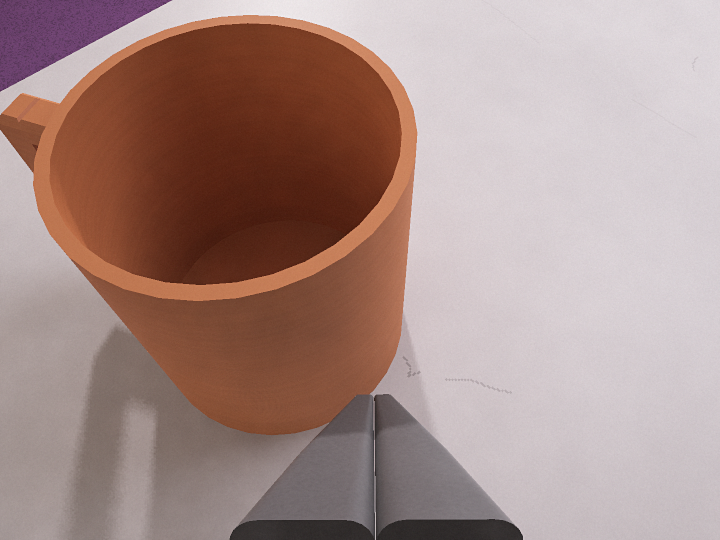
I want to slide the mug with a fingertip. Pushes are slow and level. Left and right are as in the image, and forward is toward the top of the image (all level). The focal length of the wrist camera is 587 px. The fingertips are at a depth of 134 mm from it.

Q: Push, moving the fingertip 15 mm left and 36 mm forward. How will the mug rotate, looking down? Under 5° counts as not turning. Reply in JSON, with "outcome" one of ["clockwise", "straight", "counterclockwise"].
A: {"outcome": "counterclockwise"}

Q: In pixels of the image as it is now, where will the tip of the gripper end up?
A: (316, 278)

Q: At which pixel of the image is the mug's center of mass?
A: (248, 253)

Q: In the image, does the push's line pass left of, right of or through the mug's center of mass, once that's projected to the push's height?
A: Right of it
